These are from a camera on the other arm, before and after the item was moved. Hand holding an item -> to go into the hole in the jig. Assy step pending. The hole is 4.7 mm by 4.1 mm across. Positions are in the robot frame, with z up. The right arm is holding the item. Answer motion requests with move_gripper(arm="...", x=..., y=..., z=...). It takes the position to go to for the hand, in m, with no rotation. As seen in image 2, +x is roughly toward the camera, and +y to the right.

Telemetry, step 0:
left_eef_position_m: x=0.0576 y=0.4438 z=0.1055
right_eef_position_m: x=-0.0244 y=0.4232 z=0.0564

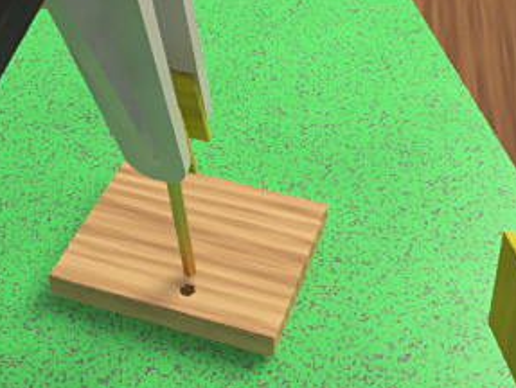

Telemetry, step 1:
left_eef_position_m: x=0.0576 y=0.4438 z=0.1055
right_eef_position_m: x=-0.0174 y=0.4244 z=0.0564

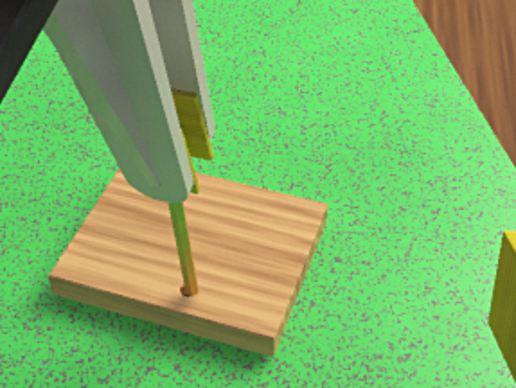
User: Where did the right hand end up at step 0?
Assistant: x=-0.0244 y=0.4232 z=0.0564
